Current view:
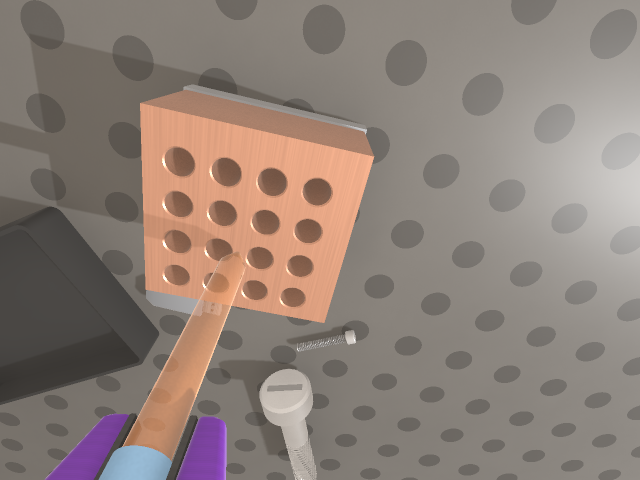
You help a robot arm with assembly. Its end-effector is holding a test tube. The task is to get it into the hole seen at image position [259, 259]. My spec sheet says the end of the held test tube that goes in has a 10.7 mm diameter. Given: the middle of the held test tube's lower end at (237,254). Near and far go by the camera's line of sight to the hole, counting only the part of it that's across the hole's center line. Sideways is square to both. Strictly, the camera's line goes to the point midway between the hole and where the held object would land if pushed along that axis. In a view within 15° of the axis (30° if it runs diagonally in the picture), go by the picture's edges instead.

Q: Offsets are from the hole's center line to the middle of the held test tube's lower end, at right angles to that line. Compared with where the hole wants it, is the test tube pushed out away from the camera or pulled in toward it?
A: Pulled in
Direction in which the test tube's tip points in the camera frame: [0.03, -0.48, 0.87]
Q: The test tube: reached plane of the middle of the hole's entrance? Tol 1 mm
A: No
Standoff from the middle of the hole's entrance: 6 mm
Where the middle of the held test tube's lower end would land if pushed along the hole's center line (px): (240,247)
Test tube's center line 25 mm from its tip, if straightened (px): (221,290)
